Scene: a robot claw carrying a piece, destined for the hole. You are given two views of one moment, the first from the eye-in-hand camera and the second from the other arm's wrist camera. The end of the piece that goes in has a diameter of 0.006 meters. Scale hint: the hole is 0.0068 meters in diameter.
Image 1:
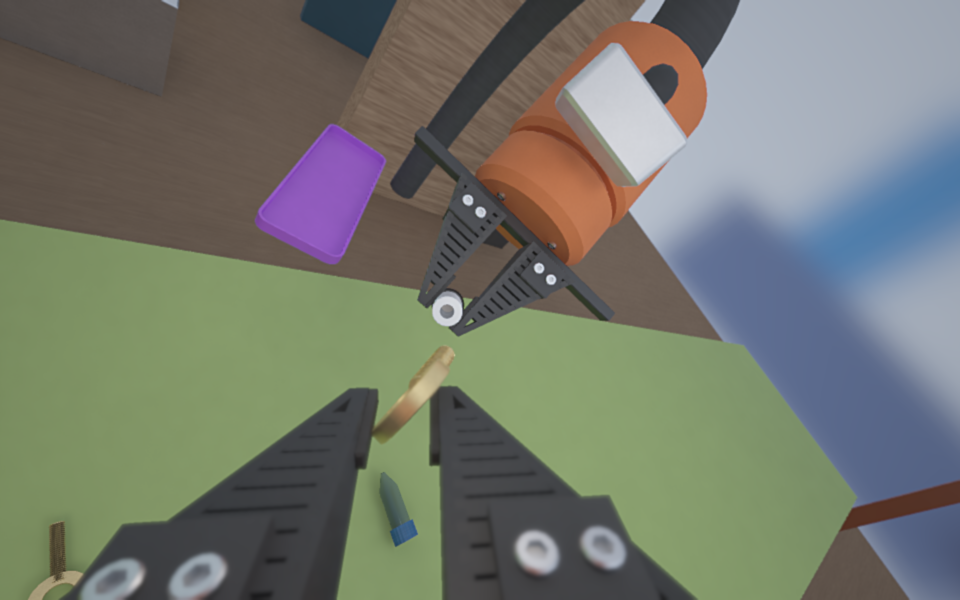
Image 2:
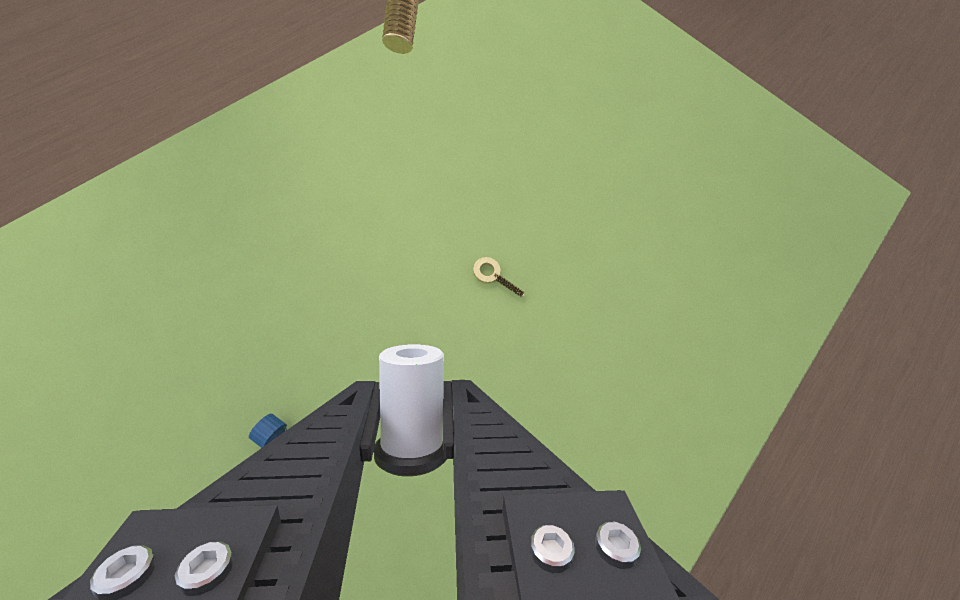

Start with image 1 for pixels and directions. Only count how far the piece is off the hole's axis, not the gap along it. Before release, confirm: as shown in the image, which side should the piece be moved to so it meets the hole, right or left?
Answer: Left

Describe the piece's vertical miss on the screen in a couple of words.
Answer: Too far down

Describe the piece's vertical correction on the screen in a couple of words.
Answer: Move it up

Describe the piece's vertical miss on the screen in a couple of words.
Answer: Too far down

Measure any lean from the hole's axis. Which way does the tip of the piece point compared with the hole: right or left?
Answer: Right

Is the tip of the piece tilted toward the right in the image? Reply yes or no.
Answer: yes
